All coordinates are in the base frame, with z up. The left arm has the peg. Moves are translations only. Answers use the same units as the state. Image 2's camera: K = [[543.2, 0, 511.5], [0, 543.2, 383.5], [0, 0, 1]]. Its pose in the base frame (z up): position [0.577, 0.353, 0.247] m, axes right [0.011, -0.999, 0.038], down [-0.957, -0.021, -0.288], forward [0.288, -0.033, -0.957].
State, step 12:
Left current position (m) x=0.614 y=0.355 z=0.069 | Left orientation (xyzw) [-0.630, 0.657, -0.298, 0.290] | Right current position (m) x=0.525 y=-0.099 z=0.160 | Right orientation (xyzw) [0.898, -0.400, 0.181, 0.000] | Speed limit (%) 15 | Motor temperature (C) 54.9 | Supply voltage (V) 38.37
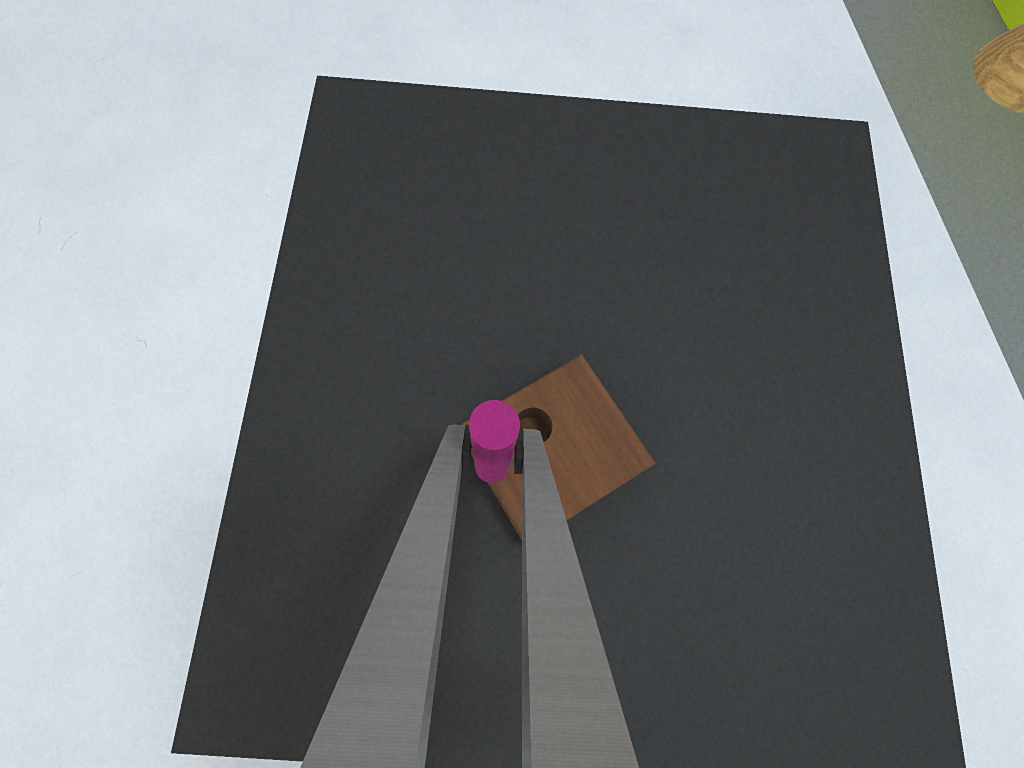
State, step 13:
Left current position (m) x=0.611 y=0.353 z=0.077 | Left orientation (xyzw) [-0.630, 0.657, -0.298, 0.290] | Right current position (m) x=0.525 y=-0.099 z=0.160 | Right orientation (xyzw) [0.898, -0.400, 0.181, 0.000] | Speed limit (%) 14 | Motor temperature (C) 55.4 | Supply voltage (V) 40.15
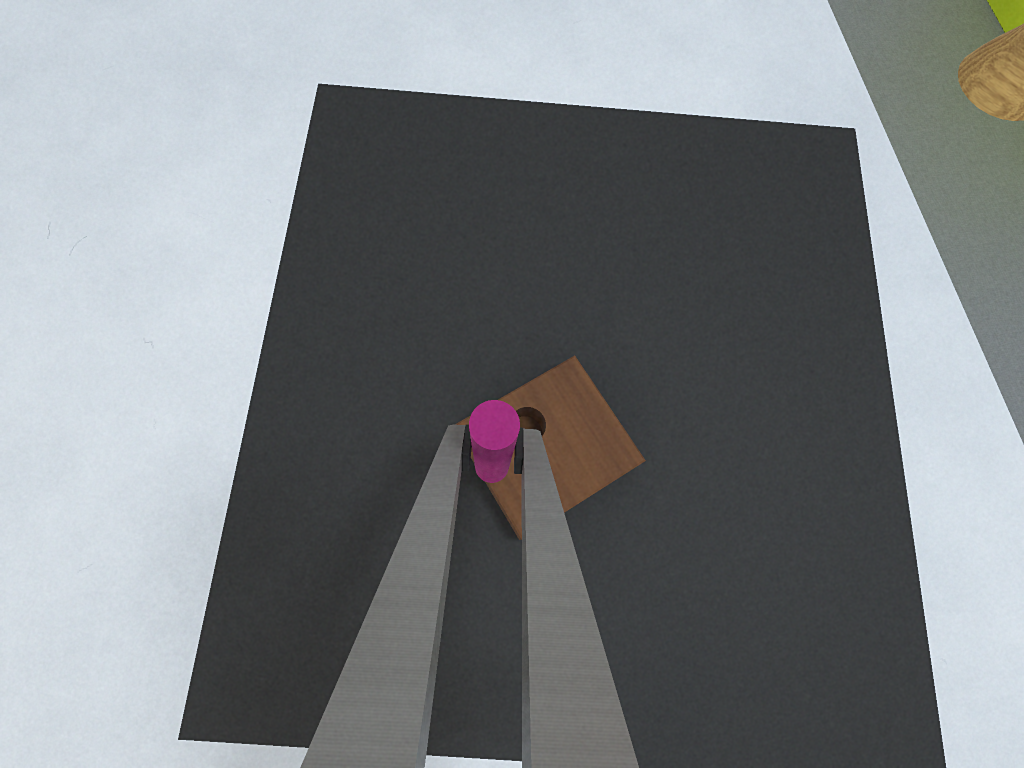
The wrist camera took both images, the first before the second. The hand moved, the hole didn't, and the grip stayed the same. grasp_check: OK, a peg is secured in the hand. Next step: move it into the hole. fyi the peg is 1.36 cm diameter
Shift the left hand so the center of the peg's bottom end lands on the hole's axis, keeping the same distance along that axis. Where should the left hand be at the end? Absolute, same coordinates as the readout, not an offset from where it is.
x=0.630 y=0.338 z=0.077
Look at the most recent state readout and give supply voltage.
40.15 V
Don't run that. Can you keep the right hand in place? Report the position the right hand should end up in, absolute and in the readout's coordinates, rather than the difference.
x=0.525 y=-0.099 z=0.160
